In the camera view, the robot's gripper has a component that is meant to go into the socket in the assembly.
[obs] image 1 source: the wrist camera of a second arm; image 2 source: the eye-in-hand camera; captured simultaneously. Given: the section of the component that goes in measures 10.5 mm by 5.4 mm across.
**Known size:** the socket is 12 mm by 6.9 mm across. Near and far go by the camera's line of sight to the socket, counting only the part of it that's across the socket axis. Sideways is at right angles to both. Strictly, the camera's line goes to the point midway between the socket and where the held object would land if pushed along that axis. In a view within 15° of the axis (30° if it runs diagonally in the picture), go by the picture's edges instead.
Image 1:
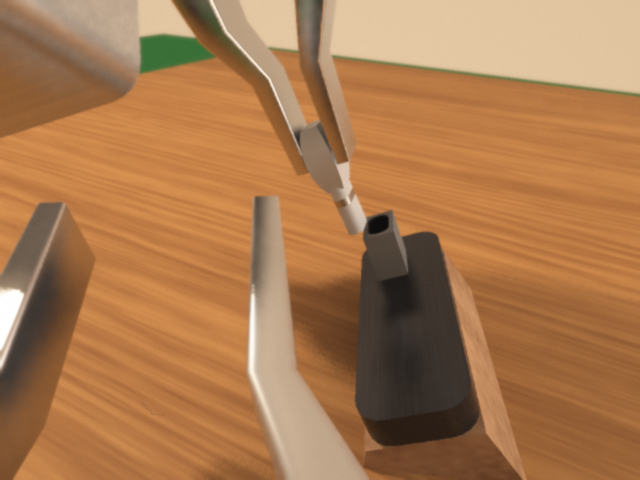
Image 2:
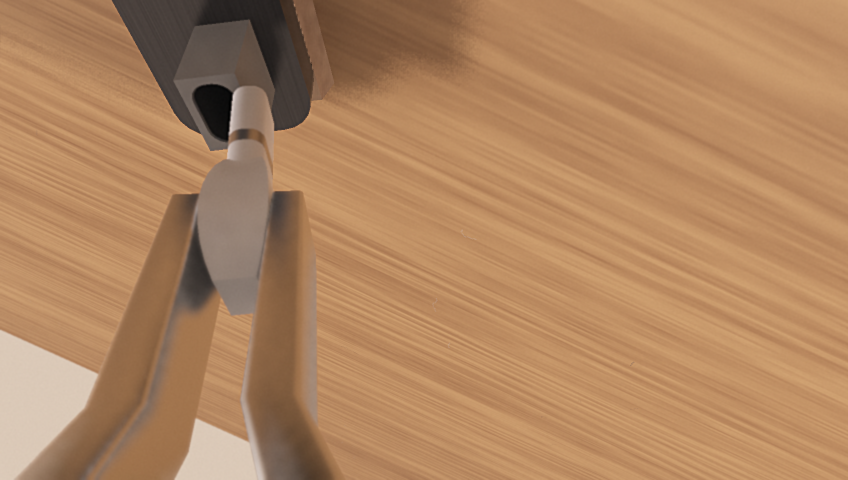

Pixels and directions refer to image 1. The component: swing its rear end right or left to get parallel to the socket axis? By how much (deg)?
right, 3°
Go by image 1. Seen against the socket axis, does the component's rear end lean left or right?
left
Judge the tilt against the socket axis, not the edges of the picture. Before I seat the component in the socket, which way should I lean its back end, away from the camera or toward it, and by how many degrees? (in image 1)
Toward the camera, by 5 degrees.
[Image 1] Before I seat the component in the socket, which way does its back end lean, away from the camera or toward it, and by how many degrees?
Away from the camera, by 5 degrees.
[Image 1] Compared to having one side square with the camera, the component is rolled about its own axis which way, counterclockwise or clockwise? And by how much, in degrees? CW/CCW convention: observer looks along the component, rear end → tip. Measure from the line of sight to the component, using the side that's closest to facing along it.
clockwise, 20°
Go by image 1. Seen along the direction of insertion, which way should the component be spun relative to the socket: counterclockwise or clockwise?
It should be spun counterclockwise.
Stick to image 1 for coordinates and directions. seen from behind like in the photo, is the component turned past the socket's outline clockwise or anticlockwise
clockwise
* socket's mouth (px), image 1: [378, 224]
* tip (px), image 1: [358, 227]
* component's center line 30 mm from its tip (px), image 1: [320, 145]
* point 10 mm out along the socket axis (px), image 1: [368, 198]
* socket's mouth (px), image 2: [221, 114]
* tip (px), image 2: [254, 109]
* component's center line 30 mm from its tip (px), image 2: [245, 255]
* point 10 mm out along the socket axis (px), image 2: [210, 153]
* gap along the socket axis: 1.4 mm
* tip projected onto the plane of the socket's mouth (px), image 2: [255, 104]
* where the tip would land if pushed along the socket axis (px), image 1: [359, 231]
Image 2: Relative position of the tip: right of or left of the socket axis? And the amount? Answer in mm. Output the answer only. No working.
right, 4.9 mm
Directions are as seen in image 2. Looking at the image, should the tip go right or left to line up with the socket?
left
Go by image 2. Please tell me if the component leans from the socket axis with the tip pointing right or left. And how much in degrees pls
left, 6°
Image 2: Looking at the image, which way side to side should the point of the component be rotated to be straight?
Right
